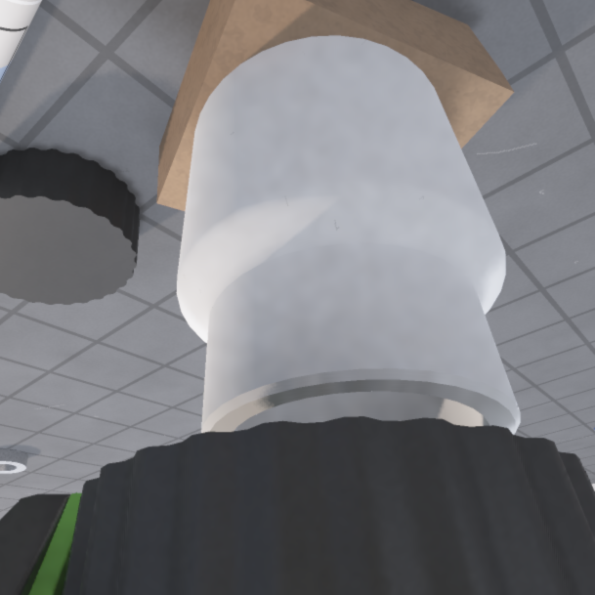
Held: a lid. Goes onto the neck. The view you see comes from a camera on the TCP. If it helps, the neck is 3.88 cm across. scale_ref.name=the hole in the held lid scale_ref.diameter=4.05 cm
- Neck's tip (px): (355, 445)
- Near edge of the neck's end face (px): (352, 380)
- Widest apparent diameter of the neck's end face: 307 px
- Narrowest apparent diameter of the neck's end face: 105 px
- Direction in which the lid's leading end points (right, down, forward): [-0.01, -0.76, 0.66]
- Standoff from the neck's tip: 9 mm
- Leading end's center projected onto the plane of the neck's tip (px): (314, 413)
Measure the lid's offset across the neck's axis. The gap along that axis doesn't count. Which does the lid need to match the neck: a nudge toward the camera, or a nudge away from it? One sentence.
It needs a nudge away from the camera.
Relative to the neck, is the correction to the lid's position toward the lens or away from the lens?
Away from the lens
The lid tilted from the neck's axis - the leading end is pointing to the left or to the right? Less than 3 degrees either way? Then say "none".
none
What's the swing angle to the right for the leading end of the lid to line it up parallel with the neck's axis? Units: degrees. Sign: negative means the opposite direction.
1
